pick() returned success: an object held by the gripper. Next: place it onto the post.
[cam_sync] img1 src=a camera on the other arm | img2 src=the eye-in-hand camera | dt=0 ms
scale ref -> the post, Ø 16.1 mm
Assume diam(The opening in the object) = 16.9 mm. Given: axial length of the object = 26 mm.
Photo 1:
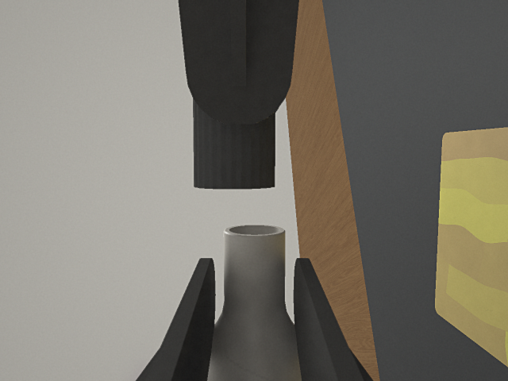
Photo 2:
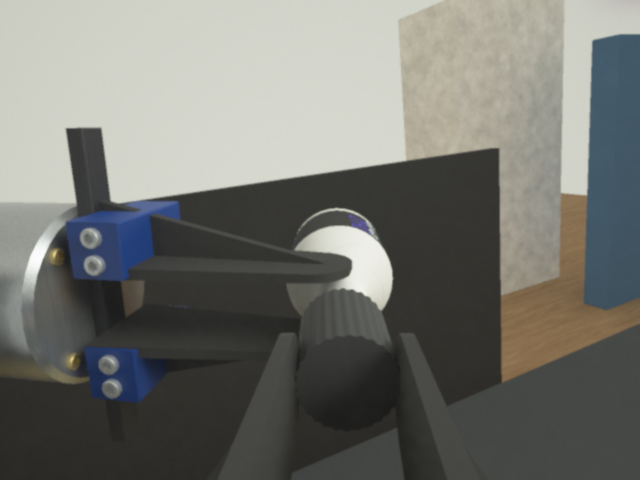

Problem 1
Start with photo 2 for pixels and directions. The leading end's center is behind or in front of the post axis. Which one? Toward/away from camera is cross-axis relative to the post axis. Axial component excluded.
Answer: in front

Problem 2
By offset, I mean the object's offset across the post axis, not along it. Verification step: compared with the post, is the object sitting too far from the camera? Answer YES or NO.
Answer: NO

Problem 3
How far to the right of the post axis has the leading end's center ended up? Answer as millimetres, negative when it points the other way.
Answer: -0.2

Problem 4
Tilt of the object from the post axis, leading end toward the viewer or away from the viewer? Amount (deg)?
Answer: 0°
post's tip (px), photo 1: (254, 229)
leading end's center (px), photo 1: (234, 186)
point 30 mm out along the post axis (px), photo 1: (254, 113)
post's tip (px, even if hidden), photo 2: (343, 327)
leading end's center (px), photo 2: (342, 327)
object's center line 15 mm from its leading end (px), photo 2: (345, 357)
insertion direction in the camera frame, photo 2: [0.01, -0.24, 0.97]
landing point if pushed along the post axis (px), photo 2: (341, 310)
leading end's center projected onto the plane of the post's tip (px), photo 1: (234, 230)

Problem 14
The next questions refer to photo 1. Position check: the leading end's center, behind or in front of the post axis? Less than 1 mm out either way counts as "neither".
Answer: neither
